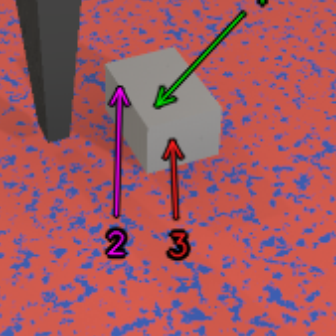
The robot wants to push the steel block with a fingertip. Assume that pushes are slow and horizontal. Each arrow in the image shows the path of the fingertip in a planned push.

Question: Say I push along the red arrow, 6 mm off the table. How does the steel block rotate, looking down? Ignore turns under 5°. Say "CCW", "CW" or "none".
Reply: none
